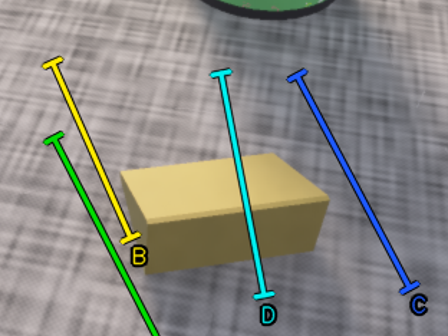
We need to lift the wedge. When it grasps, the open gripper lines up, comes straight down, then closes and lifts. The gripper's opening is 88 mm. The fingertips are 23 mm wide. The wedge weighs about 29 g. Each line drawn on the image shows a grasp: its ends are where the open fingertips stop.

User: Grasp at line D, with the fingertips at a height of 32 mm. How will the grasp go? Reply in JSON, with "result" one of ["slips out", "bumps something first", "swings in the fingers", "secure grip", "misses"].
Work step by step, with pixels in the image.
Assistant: Open fingertips: [221, 73] and [264, 295]
Way in: clear.
Between the pads: nothing. They close 8 mm short of it.
Answer: {"result": "misses"}
